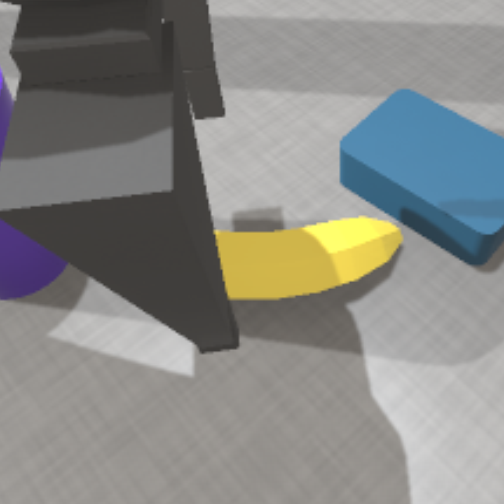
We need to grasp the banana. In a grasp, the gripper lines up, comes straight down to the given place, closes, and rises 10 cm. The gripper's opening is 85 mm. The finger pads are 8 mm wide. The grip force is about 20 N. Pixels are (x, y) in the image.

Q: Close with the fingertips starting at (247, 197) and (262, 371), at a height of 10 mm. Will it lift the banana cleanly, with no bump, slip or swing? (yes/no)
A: yes
